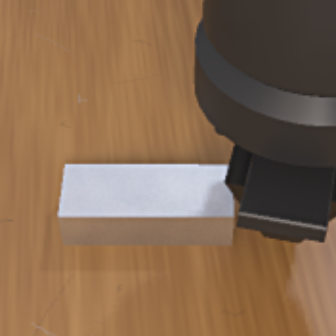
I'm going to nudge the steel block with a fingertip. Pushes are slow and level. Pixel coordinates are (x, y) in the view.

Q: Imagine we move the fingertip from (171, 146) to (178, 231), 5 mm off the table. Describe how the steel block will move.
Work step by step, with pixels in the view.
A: In the view, it goes mostly down.
The center of mass is at (148, 204). Projected to the push's height, it's at (148, 209).
The push's line passes right of the center of mass.
Pushing down, right of the center of mass, turns it clockwise.
Answer: It slides, and turns clockwise by about 25° (seen from above).
